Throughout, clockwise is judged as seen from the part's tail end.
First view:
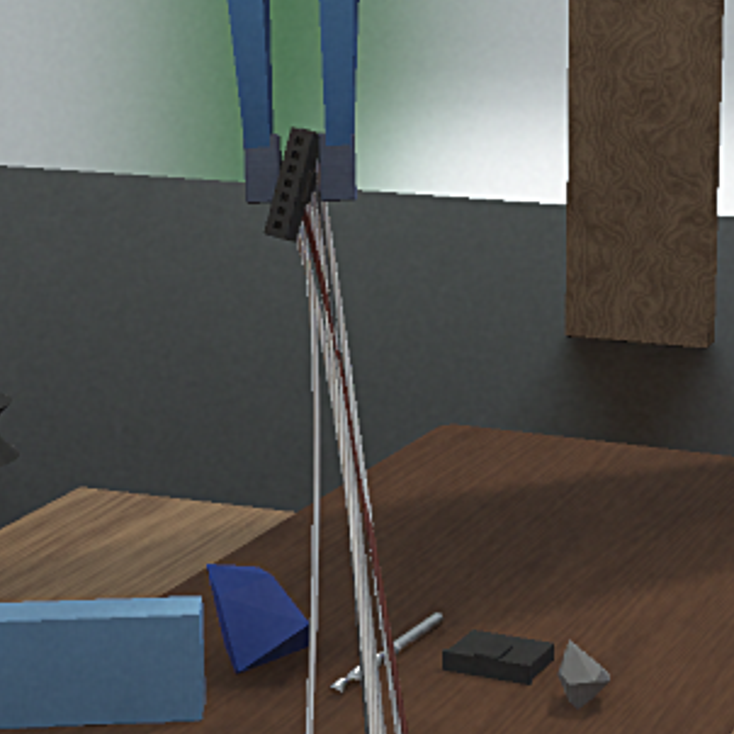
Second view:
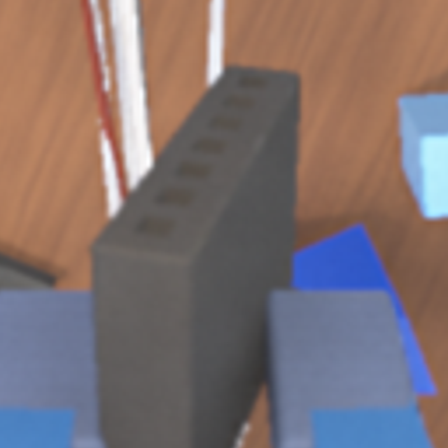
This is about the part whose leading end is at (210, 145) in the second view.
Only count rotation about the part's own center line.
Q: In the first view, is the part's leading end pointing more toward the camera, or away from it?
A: toward

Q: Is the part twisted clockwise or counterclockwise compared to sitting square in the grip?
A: counterclockwise
